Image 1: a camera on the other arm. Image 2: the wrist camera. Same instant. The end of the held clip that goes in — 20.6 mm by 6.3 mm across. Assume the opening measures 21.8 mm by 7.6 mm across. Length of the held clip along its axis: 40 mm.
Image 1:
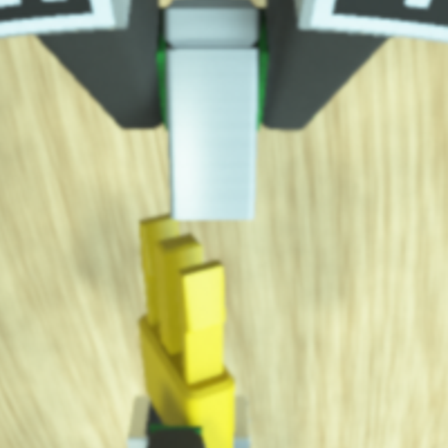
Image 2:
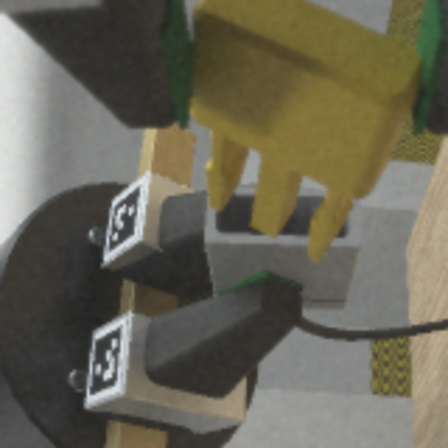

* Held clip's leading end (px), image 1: (177, 241)
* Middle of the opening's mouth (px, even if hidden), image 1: (213, 186)
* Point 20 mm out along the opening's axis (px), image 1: (213, 302)
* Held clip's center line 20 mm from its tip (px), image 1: (182, 342)
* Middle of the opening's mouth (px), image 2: (283, 215)
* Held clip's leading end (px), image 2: (272, 218)
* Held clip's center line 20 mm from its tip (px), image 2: (288, 140)
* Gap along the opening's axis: 8.2 mm
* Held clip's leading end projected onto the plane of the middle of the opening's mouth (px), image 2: (272, 243)
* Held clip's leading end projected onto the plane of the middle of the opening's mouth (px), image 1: (176, 190)

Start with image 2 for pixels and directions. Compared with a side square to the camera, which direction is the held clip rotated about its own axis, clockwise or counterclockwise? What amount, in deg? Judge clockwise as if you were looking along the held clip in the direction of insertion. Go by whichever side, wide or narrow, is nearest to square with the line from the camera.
19° clockwise

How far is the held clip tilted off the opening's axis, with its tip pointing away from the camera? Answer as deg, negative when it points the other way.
0

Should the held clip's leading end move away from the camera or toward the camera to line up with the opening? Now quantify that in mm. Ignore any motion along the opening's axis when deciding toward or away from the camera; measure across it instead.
5.3 mm away

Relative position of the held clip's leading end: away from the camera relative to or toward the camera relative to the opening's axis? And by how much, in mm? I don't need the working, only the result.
5.3 mm toward

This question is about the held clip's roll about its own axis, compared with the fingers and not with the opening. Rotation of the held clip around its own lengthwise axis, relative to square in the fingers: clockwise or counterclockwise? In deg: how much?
26° clockwise

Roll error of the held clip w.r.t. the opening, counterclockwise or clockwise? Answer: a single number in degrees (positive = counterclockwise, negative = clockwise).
-26

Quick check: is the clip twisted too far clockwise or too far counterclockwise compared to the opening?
clockwise

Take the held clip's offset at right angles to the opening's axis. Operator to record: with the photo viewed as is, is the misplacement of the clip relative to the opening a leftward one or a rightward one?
Leftward

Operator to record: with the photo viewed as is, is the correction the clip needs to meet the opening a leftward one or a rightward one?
Rightward

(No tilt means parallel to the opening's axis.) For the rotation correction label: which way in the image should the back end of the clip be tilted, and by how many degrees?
Left, 5°

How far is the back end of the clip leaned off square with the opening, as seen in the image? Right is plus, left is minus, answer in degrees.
5°
